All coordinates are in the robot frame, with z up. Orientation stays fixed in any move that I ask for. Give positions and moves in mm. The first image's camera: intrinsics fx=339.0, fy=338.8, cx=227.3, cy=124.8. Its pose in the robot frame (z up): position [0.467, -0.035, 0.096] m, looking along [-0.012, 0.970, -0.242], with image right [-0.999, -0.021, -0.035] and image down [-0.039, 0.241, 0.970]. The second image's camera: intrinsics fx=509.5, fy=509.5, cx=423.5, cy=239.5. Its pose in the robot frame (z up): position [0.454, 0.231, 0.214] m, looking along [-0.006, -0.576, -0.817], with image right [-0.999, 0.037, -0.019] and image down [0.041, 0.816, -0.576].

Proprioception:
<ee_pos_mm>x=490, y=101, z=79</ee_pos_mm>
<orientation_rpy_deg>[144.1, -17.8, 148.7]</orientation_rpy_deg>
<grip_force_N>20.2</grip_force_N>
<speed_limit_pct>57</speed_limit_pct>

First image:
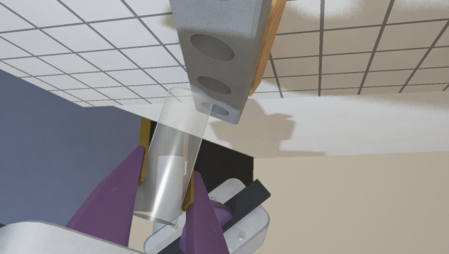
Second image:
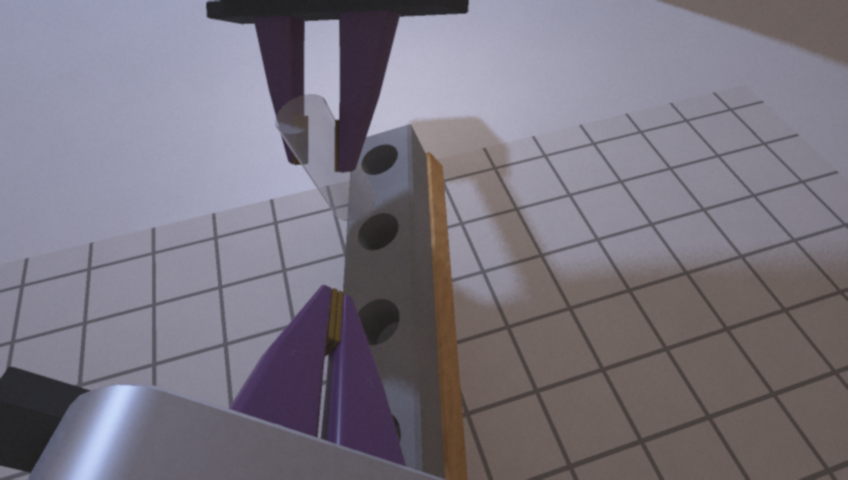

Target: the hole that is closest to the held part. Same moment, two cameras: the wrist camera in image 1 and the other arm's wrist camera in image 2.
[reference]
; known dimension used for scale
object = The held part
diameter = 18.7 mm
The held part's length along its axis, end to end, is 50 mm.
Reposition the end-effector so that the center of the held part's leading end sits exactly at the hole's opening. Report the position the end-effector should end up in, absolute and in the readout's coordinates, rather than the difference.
x=482, y=100, z=58
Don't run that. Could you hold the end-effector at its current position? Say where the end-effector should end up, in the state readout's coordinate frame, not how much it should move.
x=490, y=101, z=79
